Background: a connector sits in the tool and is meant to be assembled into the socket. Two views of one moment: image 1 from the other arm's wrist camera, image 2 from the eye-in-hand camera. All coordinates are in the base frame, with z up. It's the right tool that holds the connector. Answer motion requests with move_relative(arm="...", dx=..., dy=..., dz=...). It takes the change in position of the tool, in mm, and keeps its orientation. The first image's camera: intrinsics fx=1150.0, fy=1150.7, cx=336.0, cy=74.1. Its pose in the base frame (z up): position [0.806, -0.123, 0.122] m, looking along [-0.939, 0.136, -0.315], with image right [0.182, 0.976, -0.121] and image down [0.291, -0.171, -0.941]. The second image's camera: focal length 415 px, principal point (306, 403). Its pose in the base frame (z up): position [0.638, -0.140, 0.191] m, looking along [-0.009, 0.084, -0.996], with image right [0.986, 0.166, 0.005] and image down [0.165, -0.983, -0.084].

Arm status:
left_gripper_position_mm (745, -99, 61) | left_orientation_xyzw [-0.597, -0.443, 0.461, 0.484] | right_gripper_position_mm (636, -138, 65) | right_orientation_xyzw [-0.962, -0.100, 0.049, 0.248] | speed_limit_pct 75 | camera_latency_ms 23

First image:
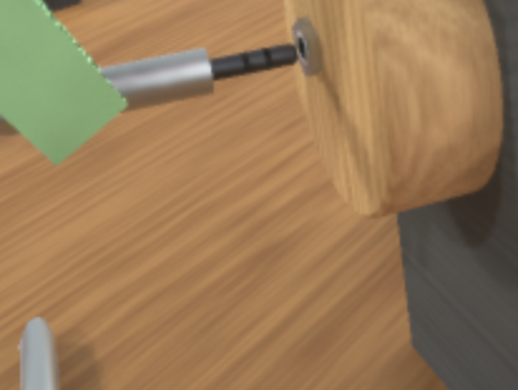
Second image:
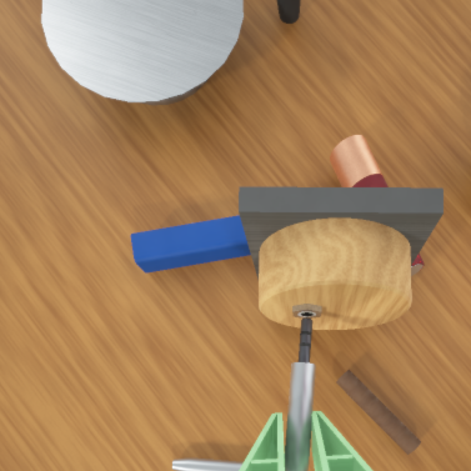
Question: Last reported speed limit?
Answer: 75%
